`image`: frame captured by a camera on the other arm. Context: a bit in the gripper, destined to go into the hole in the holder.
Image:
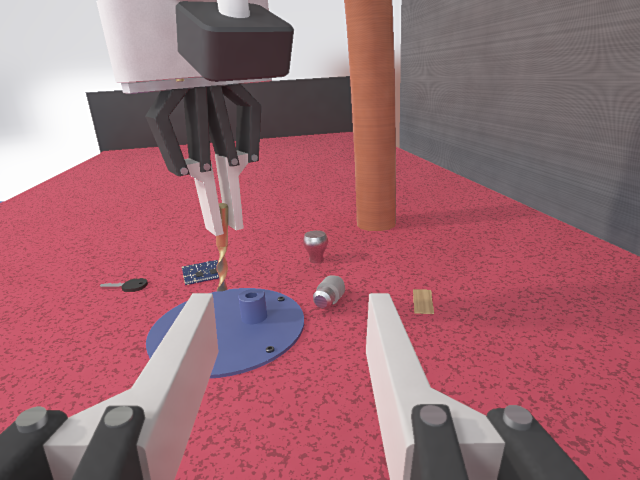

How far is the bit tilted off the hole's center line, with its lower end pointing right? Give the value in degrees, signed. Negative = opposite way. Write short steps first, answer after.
Lower end at [222, 290]
50 mm back along its center line: [222, 233]
If it were straight, that would be at [212, 231]
The difference has a component of 9.1 px right
At about 1.37 px/mm, that's 9.1 / 1.37 = 6.6 mm
Its upper end leans asin(6.6 / 50) = 8° that way, so its lower end points left
=> -8

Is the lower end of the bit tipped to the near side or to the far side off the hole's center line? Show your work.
If it were straight, the bit would be seen about 64° from end-on
It's seen about 56° from end-on
Its upper end leans 64 - 56 = 8° to the near side, so its lower end points to the far side
=> far side

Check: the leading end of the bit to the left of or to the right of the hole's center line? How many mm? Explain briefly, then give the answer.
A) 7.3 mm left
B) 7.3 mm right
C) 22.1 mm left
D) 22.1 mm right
Lower end at [222, 290], hole at [251, 294]
Gap along the axis ≈ 2.5 mm
Pushed straight in, it lands at [222, 292]
Its miss has a component of 28.5 px left
Scale that way ≈ 1.29 px/mm
Offset = 28.5 / 1.29 = 22.1 mm
=> C

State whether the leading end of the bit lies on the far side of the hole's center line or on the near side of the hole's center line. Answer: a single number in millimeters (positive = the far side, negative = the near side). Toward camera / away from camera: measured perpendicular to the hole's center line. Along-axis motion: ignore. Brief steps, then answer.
Lower end at [222, 290], hole at [251, 294]
Gap along the axis ≈ 2.5 mm
Pushed straight in, it lands at [222, 292]
Its miss has a component of 6.7 px to the far side
Scale that way ≈ 0.58 px/mm
Offset = 6.7 / 0.58 = 11.6 mm
=> 11.6

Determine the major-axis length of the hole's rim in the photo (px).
12

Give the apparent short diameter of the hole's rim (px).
6

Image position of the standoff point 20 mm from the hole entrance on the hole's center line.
[248, 271]

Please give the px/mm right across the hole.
1.3

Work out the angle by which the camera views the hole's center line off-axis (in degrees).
62
